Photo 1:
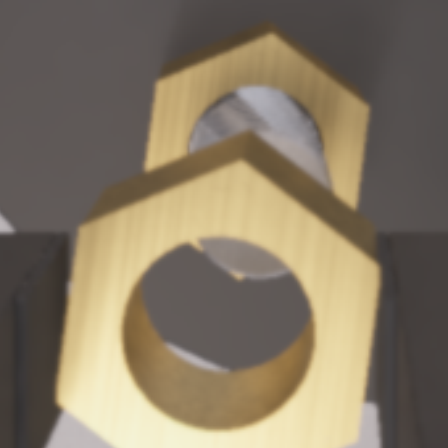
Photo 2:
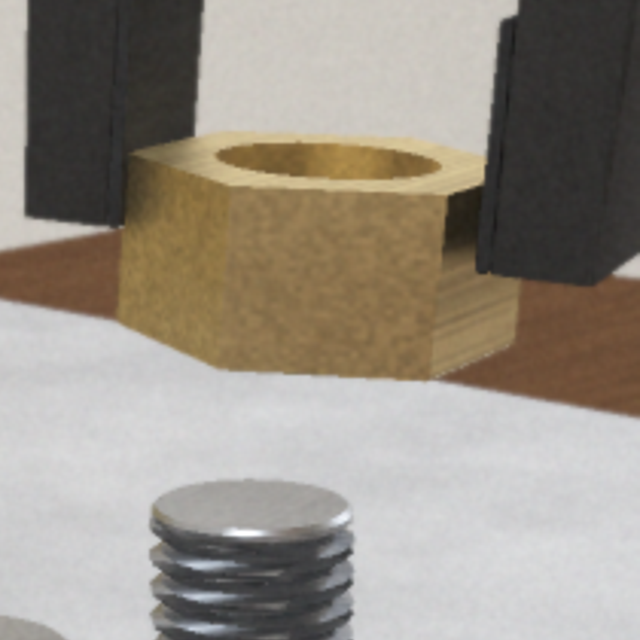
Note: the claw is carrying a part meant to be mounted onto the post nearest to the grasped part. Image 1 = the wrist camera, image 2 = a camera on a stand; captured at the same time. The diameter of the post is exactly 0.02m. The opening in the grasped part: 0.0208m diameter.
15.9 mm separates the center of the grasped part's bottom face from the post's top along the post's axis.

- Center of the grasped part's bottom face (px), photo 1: [229, 283]
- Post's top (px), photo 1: [261, 205]
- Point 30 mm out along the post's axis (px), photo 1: [269, 276]
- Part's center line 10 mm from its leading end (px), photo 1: [223, 311]
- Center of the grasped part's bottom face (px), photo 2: [312, 335]
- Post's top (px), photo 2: [251, 503]
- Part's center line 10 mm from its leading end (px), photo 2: [320, 233]
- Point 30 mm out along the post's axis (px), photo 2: [250, 196]
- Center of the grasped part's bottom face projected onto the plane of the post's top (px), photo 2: [311, 494]
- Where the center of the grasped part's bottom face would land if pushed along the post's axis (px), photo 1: [228, 244]
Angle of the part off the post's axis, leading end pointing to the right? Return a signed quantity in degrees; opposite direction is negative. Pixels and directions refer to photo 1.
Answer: 4
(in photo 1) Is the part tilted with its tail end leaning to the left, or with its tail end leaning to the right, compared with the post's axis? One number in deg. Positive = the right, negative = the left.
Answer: -4
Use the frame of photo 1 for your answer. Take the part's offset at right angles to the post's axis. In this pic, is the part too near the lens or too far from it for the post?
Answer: Too far
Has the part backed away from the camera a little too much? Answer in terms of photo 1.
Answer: Yes
